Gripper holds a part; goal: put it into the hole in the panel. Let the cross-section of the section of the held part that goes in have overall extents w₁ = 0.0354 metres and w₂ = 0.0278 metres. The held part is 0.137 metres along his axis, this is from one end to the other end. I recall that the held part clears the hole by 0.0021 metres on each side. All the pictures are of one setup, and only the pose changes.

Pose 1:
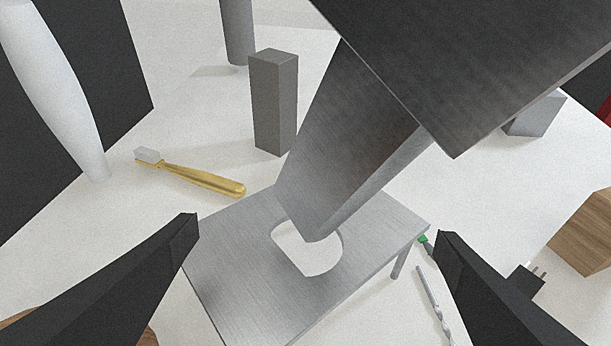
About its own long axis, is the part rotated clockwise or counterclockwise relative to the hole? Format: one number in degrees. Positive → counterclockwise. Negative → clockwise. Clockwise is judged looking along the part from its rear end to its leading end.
0.0

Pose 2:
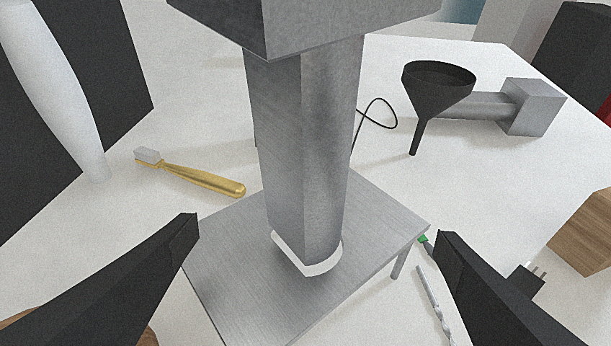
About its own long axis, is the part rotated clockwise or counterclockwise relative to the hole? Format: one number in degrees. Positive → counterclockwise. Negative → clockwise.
-1.4

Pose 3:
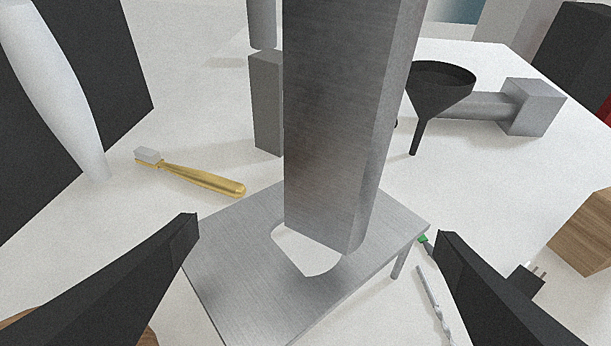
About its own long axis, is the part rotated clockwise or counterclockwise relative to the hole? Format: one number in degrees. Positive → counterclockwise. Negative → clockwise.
20.6

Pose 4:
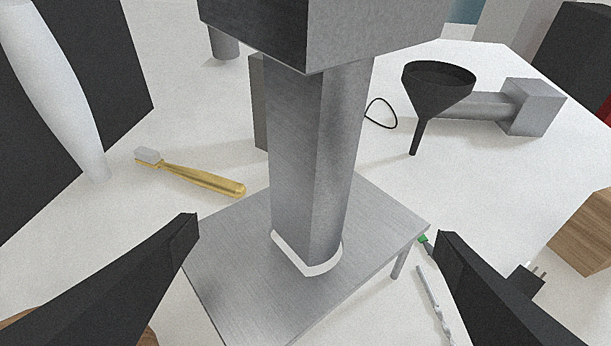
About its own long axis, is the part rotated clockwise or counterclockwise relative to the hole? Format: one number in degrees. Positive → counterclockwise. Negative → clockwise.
0.0

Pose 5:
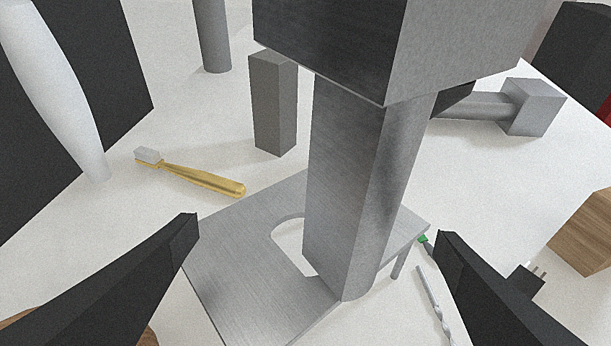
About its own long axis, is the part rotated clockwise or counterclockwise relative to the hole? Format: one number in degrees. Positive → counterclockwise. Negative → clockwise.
-4.3

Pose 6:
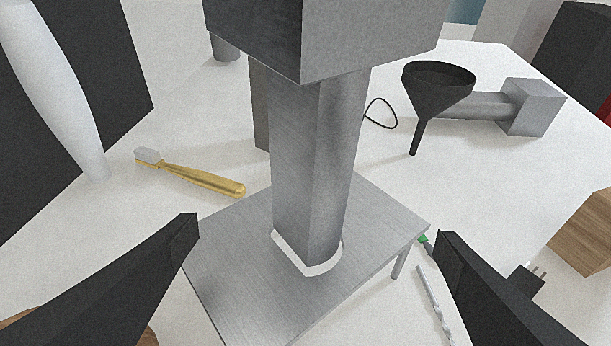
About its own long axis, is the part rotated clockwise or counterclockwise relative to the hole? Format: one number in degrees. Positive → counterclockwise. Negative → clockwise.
-2.1

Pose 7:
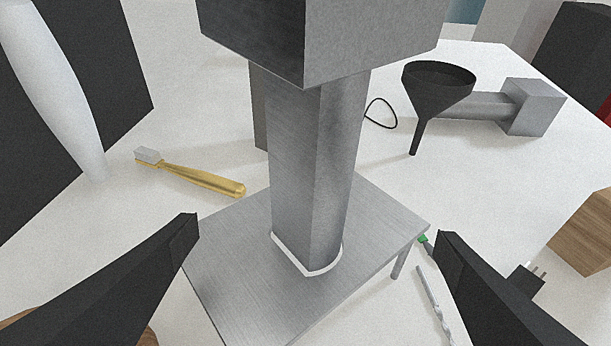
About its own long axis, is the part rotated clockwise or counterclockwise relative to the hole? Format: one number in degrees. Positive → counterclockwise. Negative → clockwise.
0.0

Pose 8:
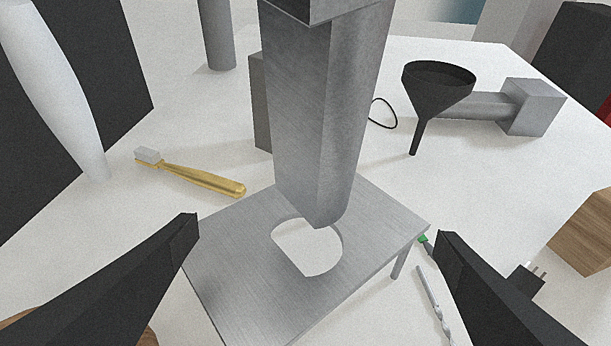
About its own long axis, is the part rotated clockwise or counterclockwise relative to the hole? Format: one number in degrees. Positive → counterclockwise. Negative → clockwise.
0.0
